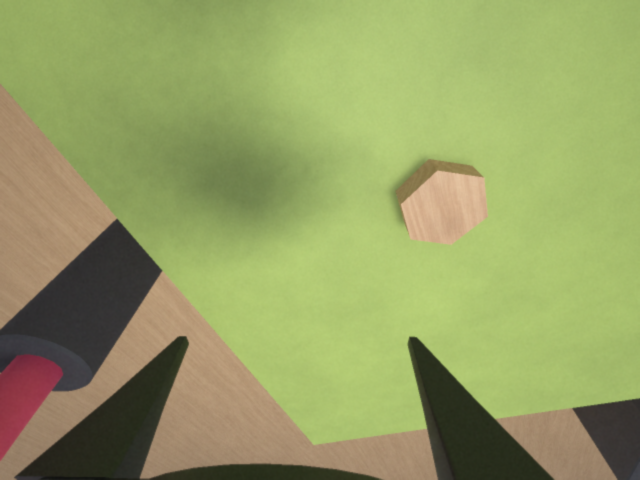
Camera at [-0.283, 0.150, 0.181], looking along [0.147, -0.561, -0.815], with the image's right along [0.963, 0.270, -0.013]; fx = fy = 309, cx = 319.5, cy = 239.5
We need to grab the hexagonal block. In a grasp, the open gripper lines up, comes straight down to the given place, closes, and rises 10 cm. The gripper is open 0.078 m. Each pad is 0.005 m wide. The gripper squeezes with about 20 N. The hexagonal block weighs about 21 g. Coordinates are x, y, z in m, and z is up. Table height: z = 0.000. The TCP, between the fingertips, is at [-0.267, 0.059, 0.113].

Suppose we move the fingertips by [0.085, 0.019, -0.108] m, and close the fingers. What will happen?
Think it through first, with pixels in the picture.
Open fingertips: [384, 204] and [505, 204]
Their height above the table: 0.005 m
Way in: clear.
The fingers overlap it by 0.013 m from their tips.
Width at the pads: 0.052 m
Once gripped, the pads press on it about 10° from head-on.
Weight: about 21 g
Center of mass: [440, 203], 0.004 m horizontally from the middle of where it's gripped
The pads can hold that.
Answer: It's held firmly, and lifts cleanly.

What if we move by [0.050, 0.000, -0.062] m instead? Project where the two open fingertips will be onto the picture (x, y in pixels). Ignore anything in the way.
[322, 259] and [468, 259]

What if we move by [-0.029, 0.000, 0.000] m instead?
[101, 324] and [329, 324]
